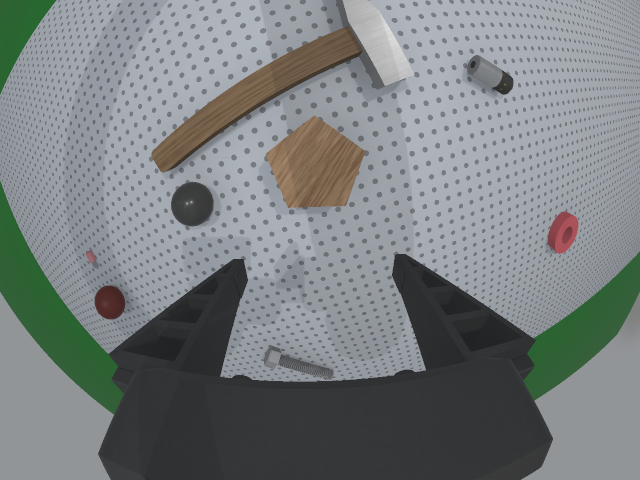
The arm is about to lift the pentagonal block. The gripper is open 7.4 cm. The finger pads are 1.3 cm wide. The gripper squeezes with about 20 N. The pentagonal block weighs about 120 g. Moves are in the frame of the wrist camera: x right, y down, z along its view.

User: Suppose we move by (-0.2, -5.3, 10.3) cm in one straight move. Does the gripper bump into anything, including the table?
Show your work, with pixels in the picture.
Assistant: Path of the gripper's tip: (319, 268) to (317, 197)
Height above the table: 15.3 cm to 3.8 cm
Nothing is in the way.
Answer: No
